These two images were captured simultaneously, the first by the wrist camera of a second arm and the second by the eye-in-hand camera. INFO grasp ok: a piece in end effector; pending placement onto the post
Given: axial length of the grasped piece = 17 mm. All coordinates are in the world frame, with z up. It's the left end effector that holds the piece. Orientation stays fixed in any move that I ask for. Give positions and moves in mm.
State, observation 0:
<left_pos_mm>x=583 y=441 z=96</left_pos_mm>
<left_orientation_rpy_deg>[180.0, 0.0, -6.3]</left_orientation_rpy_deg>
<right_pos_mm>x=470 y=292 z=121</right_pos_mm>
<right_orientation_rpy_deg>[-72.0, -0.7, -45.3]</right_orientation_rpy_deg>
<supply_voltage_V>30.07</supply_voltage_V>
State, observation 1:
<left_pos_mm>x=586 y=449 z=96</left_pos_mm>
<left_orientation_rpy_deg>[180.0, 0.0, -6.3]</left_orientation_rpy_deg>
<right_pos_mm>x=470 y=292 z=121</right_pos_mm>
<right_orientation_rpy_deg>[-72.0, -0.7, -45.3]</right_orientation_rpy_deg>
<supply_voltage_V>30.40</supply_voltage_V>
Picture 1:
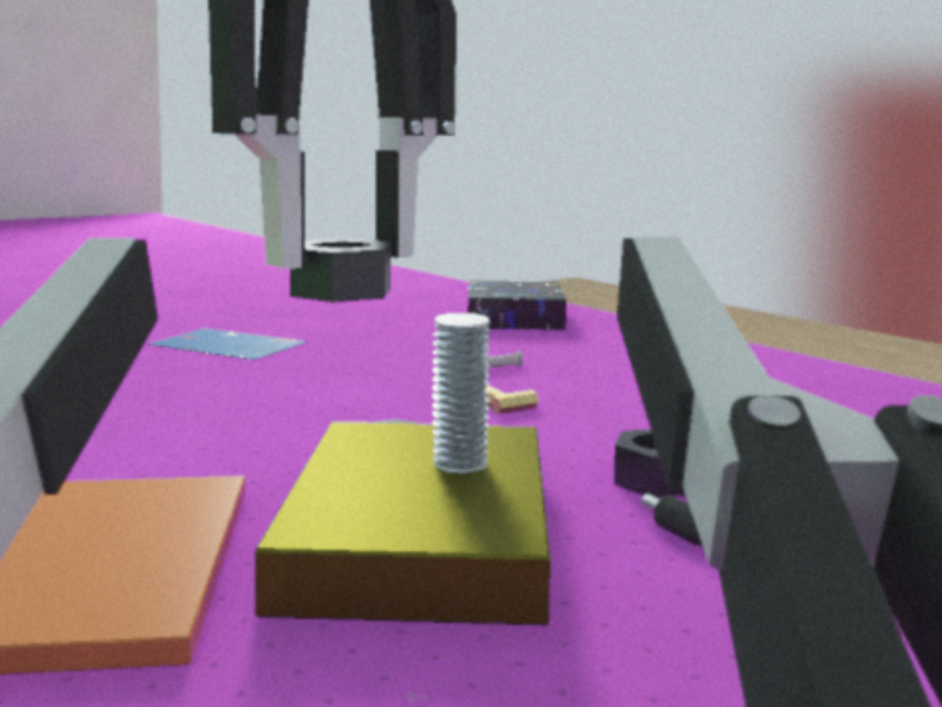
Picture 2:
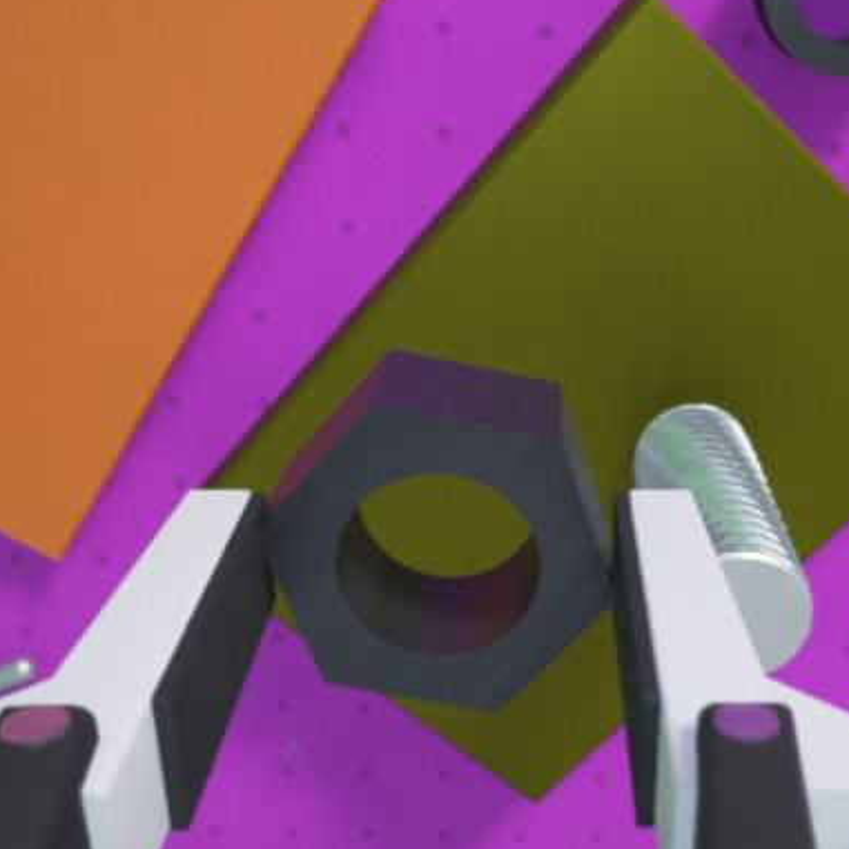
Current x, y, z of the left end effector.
x=586 y=449 z=96
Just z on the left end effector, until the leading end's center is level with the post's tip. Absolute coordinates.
x=586 y=449 z=86
